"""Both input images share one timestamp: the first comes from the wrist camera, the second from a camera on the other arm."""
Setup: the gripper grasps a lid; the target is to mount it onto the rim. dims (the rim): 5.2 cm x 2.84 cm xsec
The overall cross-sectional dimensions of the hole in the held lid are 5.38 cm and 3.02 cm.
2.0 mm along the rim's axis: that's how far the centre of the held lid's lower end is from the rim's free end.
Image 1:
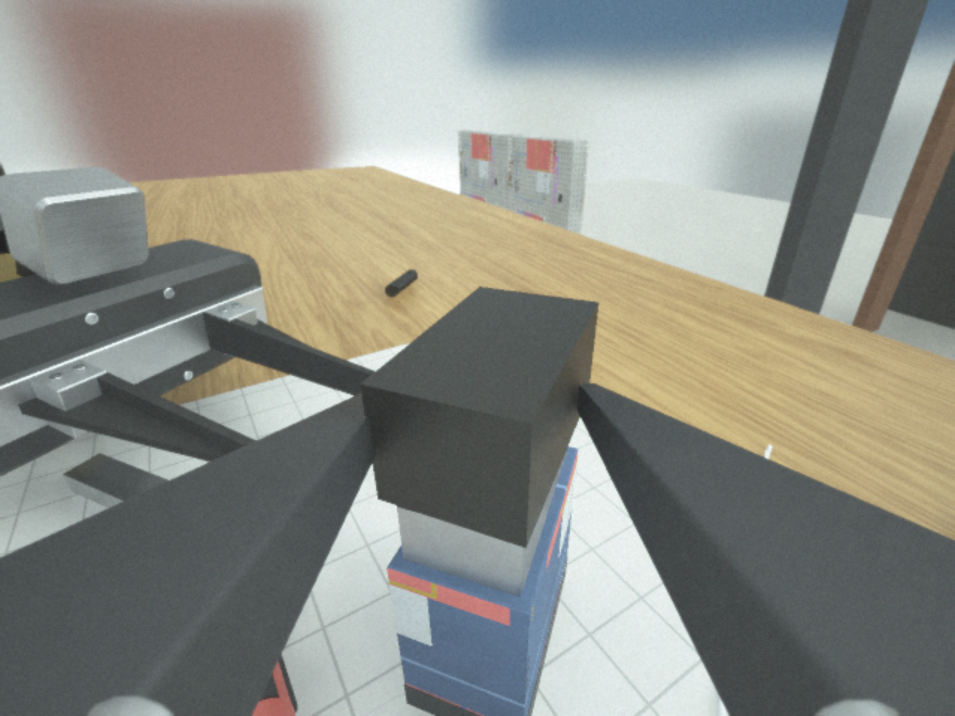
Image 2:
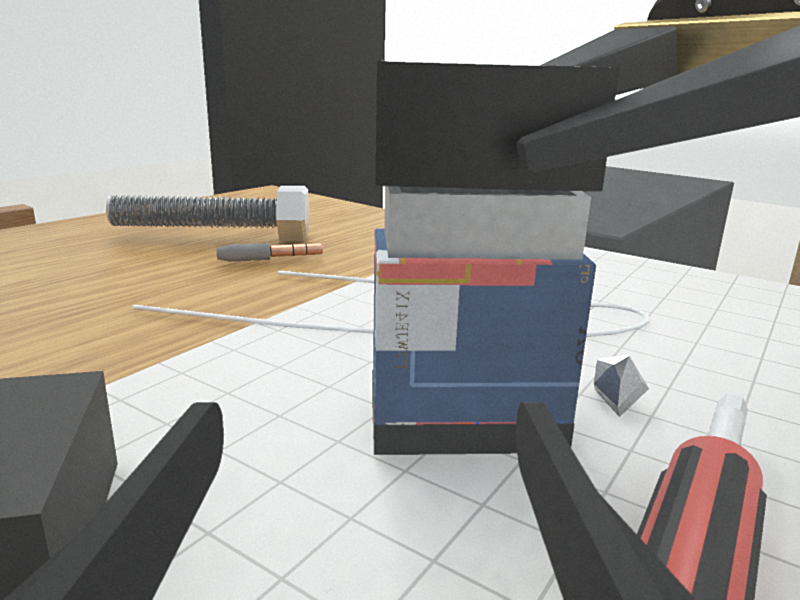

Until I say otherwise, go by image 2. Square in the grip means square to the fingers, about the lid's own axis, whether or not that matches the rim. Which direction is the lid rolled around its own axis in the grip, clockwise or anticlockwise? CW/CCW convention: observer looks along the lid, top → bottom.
Clockwise

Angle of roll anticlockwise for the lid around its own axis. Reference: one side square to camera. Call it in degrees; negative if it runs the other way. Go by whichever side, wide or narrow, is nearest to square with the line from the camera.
8

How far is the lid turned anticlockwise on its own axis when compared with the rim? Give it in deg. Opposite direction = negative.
-3

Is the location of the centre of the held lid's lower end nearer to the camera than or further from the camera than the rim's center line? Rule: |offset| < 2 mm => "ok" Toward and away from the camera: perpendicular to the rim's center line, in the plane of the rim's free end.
ok
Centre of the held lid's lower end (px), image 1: [498, 441]
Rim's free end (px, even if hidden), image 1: [496, 448]
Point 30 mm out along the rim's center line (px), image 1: [496, 342]
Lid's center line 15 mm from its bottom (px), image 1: [498, 391]
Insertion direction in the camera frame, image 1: [0.02, 0.88, 0.47]
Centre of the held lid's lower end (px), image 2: [480, 177]
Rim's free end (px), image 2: [481, 185]
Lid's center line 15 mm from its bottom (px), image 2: [484, 121]
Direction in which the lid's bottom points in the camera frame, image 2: [-0.03, 0.93, 0.35]
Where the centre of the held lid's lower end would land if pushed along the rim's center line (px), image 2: [480, 184]
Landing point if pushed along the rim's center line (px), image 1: [498, 448]
